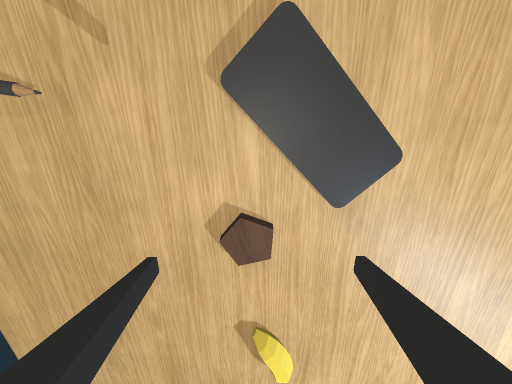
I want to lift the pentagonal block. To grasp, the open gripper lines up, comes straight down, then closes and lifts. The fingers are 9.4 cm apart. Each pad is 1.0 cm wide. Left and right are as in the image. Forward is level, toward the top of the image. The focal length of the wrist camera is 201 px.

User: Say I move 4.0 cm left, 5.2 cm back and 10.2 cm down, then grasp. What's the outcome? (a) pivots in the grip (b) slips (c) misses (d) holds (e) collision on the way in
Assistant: e

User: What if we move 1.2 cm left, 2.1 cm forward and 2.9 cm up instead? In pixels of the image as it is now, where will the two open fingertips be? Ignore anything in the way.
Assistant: (63, 268) and (369, 267)

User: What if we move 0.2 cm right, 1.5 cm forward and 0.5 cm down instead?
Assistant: (161, 230) and (358, 229)

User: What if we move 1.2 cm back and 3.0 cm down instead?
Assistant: (182, 248) and (330, 248)

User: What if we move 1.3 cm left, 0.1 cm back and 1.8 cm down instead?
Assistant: (150, 243) and (316, 243)
